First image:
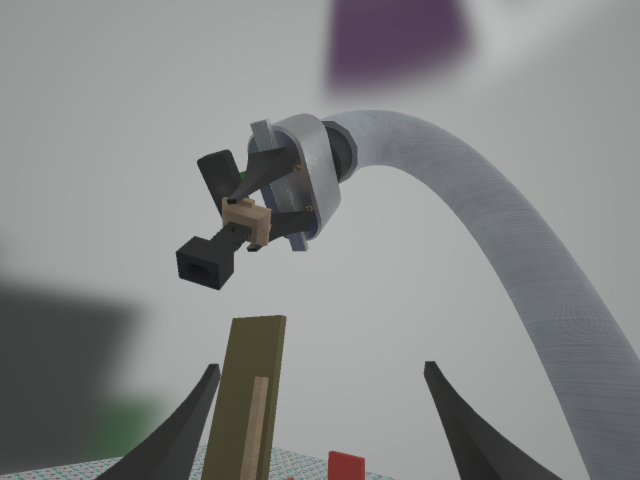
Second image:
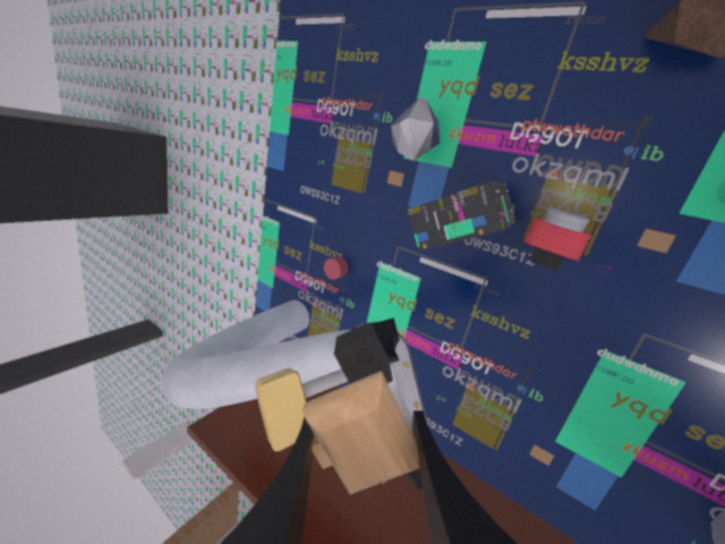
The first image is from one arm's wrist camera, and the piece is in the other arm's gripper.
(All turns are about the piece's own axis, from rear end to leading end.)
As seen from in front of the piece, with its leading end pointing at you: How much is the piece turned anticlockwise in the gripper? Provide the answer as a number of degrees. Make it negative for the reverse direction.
-24
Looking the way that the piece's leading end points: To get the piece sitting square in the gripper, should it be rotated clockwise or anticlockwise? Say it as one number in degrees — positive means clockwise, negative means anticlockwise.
24
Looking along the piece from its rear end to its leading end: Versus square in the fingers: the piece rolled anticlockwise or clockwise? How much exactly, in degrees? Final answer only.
anticlockwise, 24°
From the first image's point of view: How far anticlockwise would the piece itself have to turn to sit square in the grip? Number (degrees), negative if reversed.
24
